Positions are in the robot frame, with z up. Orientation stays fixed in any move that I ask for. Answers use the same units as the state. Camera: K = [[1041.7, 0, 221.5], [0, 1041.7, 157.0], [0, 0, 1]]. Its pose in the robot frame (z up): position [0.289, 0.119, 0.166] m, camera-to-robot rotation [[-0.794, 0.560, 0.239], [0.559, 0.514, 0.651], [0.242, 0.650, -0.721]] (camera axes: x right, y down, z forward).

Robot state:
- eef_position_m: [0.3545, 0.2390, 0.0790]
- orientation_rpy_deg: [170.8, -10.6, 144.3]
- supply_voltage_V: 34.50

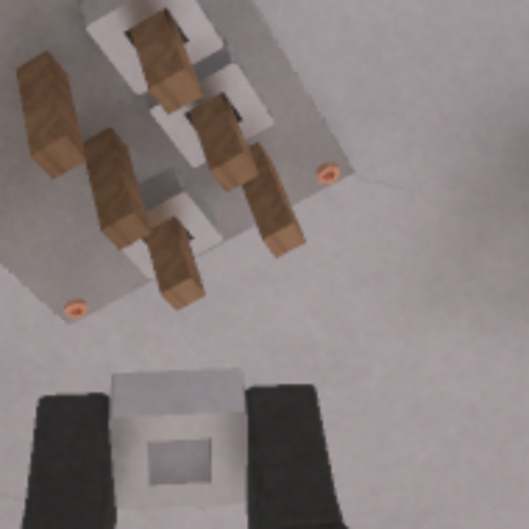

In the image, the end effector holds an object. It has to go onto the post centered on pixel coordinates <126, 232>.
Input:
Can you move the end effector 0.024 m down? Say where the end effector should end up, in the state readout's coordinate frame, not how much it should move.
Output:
[0.3545, 0.2390, 0.0550]
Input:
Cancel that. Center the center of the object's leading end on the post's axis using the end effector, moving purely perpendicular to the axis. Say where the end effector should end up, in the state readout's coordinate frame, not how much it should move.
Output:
[0.3600, 0.2471, 0.0790]
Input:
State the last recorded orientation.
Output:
[170.8, -10.6, 144.3]
